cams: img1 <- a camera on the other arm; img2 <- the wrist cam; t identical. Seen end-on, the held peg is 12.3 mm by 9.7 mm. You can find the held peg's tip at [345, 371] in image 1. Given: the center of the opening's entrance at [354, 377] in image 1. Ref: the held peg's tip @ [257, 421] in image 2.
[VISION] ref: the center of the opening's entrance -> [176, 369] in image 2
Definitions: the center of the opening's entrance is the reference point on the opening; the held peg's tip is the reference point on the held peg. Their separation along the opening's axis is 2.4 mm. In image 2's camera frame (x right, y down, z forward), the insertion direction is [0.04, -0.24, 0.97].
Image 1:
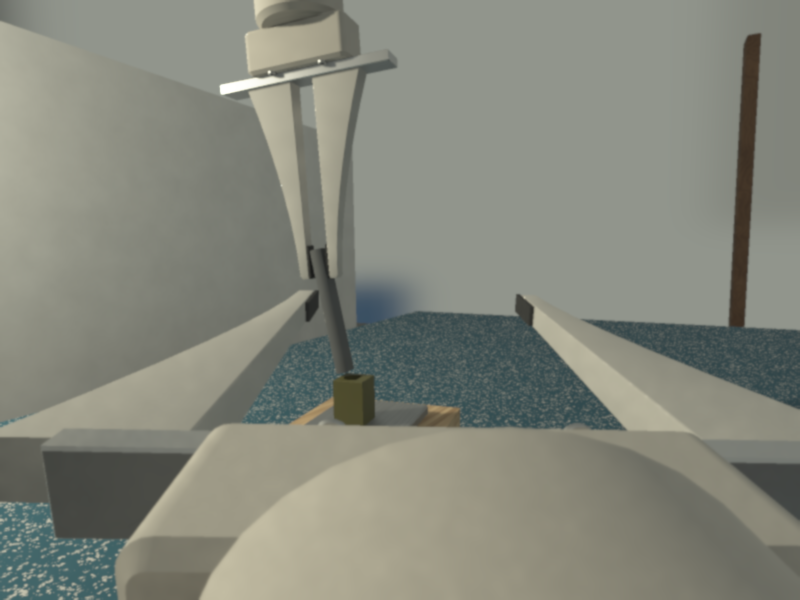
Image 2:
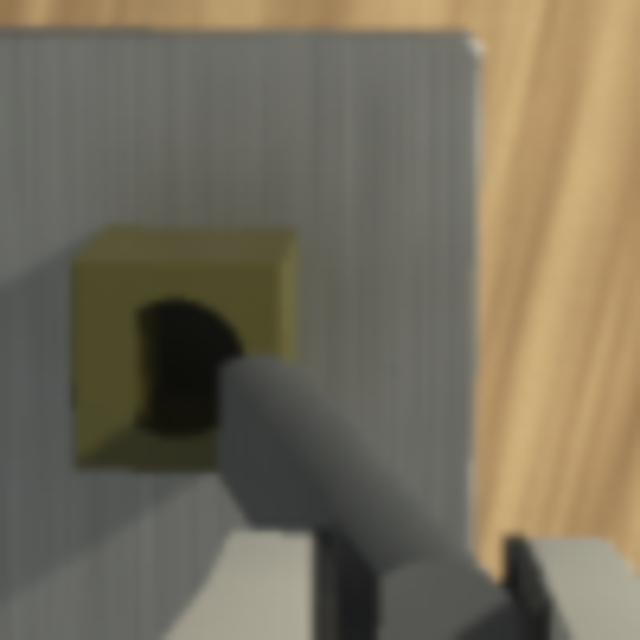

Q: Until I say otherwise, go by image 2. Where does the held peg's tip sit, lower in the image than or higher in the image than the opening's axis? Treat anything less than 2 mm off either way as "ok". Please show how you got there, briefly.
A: Tip at [257, 421], opening at [176, 369]
Gap along the axis ≈ 2.4 mm
Pushed straight in, it lands at [259, 416]
Its miss has a component of 46.6 px toward the bottom of the picture
Scale that way ≈ 10.77 px/mm
Offset = 46.6 / 10.77 = 4.3 mm
Final answer: lower

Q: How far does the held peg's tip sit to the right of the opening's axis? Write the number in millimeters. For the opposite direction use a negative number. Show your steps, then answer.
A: Tip at [257, 421], opening at [176, 369]
Gap along the axis ≈ 2.4 mm
Pushed straight in, it lands at [259, 416]
Its miss has a component of 82.4 px to the right
Scale that way ≈ 10.9 px/mm
Offset = 82.4 / 10.9 = 7.6 mm
Final answer: 7.6
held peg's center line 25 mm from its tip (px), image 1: [337, 332]
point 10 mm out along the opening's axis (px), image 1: [353, 361]
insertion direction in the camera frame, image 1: [0.01, 0.99, 0.10]
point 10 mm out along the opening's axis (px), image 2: [166, 388]
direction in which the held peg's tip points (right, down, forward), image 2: [-0.16, -0.24, 0.96]
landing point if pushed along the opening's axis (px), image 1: [345, 374]
